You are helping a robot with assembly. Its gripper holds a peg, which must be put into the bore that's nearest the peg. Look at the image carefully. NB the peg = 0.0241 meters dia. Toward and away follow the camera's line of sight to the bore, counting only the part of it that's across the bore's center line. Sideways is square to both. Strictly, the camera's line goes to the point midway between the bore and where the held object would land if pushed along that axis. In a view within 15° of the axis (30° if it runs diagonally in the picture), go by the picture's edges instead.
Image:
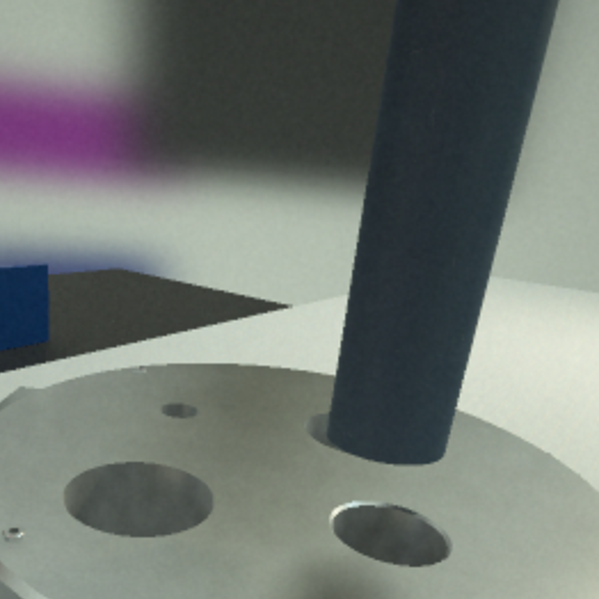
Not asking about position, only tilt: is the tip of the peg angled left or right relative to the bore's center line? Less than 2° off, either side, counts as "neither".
neither

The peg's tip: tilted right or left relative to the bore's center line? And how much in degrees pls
1° right

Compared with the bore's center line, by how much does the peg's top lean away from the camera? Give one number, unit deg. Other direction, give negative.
0
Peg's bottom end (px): (384, 440)
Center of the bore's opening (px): (389, 531)
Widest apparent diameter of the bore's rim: 119 px
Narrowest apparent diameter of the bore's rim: 54 px
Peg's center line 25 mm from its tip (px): (408, 321)
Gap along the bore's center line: 22 mm
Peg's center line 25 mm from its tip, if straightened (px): (412, 322)
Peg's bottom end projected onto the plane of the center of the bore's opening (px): (363, 529)
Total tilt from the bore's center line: 1°
